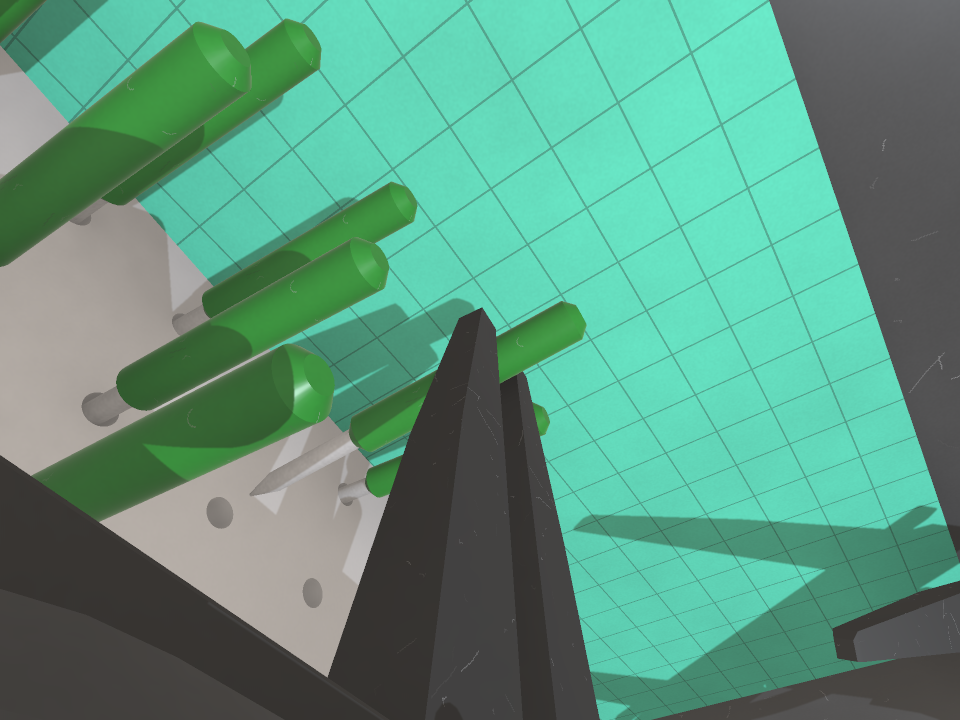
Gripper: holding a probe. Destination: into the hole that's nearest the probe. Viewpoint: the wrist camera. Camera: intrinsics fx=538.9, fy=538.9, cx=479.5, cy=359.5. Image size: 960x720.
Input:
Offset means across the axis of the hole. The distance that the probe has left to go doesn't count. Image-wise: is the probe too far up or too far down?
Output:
Too far up
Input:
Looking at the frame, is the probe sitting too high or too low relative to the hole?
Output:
Too high
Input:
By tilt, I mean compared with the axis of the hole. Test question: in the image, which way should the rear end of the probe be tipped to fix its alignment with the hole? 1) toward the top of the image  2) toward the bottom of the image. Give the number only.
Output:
2
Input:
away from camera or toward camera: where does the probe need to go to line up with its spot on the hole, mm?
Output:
toward camera, 7.7 mm
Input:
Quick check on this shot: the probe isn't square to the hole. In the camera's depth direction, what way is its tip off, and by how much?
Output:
Toward the camera, 7°
